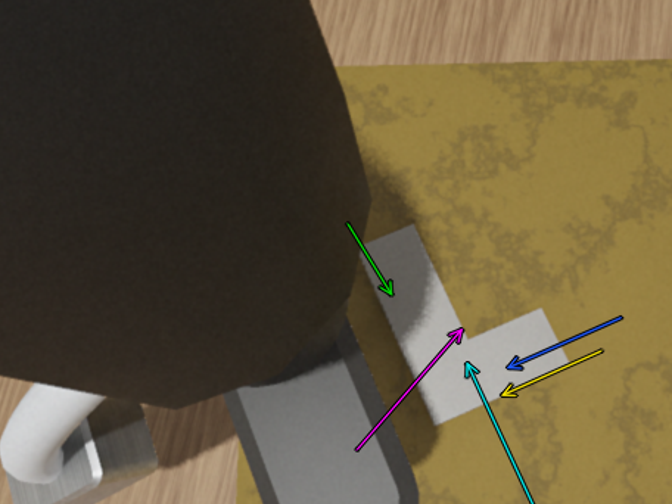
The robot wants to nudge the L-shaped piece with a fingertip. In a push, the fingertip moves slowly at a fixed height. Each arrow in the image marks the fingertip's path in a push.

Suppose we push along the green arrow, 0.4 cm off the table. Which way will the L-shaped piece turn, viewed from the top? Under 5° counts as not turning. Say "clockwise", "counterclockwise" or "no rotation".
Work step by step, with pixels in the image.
The push goes from [347, 223] to [391, 294].
In the image, it goes mostly down.
The center of mass is at [450, 332].
The push's line passes left of the center of mass.
Pushing down, left of the center of mass, turns it counterclockwise.
Answer: counterclockwise
